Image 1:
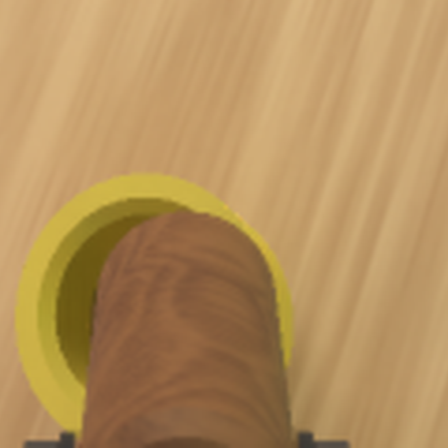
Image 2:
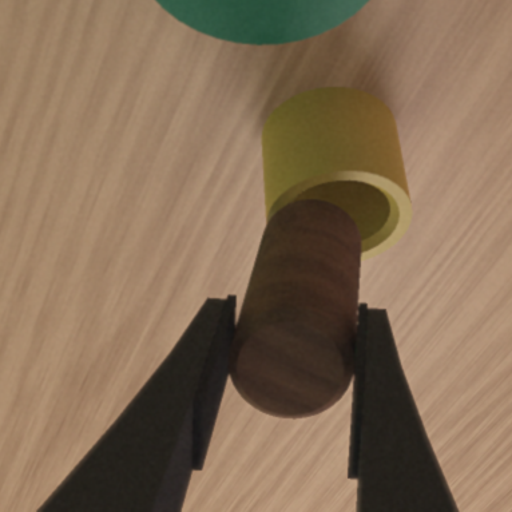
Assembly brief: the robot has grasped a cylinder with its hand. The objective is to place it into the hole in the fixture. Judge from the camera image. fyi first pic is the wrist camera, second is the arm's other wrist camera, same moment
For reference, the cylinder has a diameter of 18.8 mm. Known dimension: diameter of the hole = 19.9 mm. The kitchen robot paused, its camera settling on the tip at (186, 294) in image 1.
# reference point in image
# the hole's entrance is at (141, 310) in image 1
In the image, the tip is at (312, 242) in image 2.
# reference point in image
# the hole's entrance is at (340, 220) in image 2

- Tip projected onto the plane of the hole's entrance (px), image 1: (192, 297)
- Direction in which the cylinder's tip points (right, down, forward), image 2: [-0.02, -0.29, 0.96]

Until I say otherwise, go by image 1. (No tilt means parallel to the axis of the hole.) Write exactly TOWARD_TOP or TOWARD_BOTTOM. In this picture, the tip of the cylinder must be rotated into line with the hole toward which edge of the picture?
TOWARD_BOTTOM

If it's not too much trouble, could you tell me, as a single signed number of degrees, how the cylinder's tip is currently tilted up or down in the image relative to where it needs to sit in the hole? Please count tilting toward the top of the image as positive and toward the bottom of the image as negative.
+27°
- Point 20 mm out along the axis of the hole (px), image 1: (103, 295)

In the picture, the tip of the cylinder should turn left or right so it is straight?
right

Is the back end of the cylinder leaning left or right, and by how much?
Right, 8°
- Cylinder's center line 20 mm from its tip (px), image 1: (186, 384)
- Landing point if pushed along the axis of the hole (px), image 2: (310, 226)
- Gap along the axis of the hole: 3.9 mm
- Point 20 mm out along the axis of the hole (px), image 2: (350, 307)
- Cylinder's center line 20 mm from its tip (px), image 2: (303, 290)

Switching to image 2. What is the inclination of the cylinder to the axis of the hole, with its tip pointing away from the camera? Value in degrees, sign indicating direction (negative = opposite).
28

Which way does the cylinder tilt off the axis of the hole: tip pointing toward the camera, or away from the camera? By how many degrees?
Away, 28 degrees
